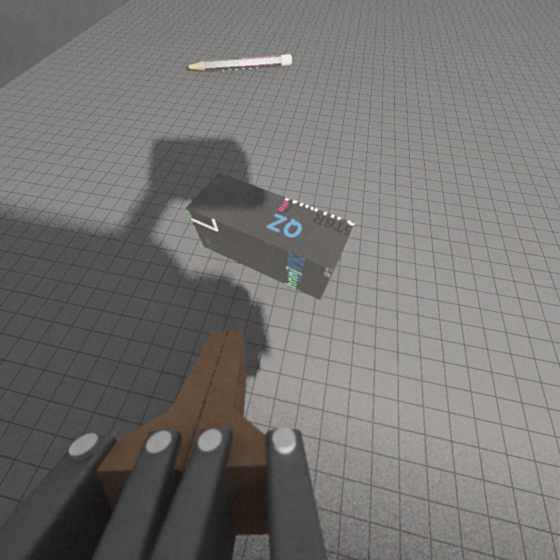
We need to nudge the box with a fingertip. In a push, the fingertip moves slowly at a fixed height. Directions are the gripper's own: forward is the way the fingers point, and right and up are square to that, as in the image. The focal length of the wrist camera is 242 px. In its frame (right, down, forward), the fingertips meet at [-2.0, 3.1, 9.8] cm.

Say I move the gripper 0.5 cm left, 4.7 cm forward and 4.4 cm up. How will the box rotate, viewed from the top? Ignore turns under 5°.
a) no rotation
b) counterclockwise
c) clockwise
c
